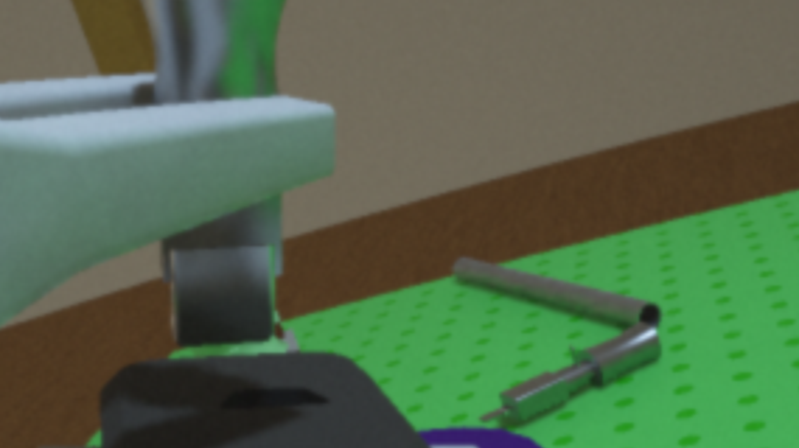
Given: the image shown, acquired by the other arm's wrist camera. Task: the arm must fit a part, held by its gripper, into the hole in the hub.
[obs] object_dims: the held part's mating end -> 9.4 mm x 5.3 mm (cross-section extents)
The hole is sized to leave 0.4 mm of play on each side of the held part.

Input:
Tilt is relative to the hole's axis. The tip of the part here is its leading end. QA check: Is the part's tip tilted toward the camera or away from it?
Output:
The tip is tilted 8.1° away from the camera.
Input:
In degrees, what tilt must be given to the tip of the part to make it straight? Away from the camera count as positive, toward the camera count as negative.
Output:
-8.1°
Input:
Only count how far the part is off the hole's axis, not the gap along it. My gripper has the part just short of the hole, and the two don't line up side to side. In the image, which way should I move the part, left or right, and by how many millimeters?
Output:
Right, 5 mm
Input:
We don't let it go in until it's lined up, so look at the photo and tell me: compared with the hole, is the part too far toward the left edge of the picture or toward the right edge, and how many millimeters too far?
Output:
Toward the left edge, 5 mm
